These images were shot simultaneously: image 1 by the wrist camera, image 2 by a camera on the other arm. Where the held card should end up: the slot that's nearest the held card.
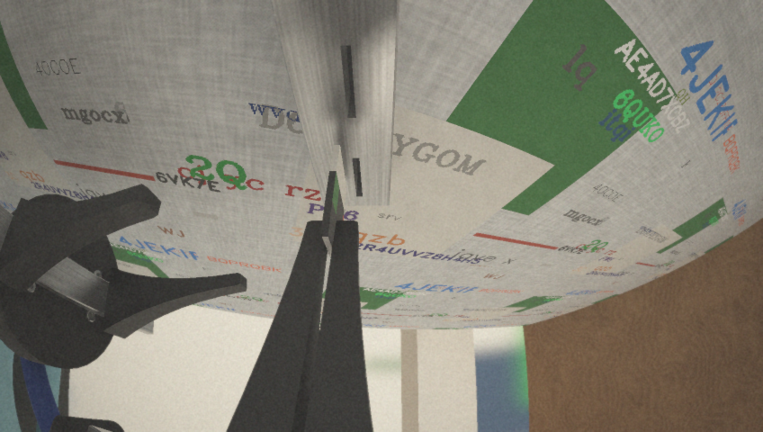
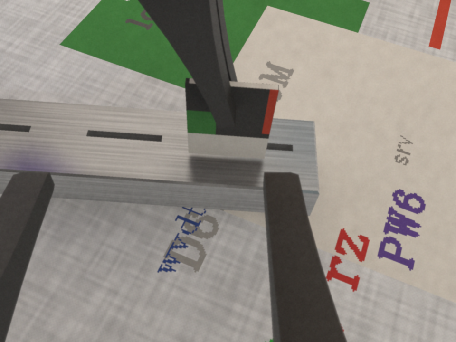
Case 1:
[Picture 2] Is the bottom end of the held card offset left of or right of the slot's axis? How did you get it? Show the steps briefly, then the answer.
Leading end at [226, 153], slot at [255, 145]
Gap along the axis ≈ 1.9 mm
Pushed straight in, it lands at [226, 156]
Its miss has a component of 27.8 px left
Scale that way ≈ 3.08 px/mm
Offset = 27.8 / 3.08 = 9.0 mm
Answer: left
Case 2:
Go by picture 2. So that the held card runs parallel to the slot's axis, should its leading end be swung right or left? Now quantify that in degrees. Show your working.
Leading end at [226, 153]
30 mm back along its center line: [231, 89]
If it were straight, that would be at [231, 87]
The difference has a component of 0.5 px right
At about 3.85 px/mm, that's 0.5 / 3.85 = 0.1 mm
Its tail end leans asin(0.1 / 30) = 0° that way
Answer: 0°
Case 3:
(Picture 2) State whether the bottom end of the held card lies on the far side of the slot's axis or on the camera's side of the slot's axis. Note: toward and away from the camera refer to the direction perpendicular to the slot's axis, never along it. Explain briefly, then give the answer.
Picture 2: leading end at [226, 153], slot at [255, 145]
Picture 1: leading end at [340, 167], slot at [357, 179]
Let g be the gap along the axis, d the offset away from picture 2's camera, and s the offset to the right in picture 2
s ≈ -9.0 mm
In picture 2 it looks -4.0 mm out along the axis: 0.6 g + 0.8 d + 0.04 s = -4.0
In picture 1 it looks -3.8 mm out along the axis: 0.8 g - 0.02 d + 0.6 s = -3.8
Solving: g = 1.9 mm, d = -5.9 mm
Answer: camera's side
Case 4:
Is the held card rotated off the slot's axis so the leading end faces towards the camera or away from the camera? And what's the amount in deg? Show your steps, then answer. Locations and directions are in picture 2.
If it were straight, the held card would be seen about 35° from end-on
It's seen about 34° from end-on
Its tail end leans 35 - 34 = 1° towards the camera, so its leading end points away from the camera
Answer: 1° away
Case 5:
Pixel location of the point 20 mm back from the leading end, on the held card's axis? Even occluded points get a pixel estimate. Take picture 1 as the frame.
[334, 217]
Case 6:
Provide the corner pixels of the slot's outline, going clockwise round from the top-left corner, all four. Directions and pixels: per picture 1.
[352, 158], [359, 158], [362, 196], [356, 196]
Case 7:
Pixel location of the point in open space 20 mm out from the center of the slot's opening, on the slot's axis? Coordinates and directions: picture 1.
[355, 225]
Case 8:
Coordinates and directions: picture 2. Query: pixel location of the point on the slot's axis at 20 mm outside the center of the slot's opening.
[262, 104]
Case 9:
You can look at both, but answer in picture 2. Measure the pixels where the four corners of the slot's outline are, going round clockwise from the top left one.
[218, 139], [292, 144], [293, 151], [218, 145]
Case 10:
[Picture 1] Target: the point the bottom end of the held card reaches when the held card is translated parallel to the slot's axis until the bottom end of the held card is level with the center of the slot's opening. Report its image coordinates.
[341, 163]
